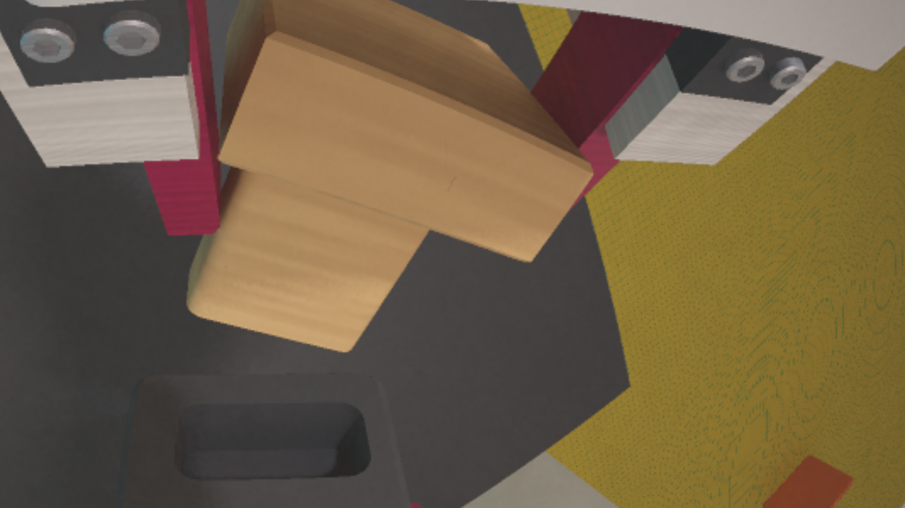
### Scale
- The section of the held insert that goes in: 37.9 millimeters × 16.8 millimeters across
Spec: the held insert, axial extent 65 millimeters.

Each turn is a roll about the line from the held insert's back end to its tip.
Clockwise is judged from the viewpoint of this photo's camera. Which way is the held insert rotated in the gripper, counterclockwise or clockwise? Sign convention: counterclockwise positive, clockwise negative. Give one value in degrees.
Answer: -0.7
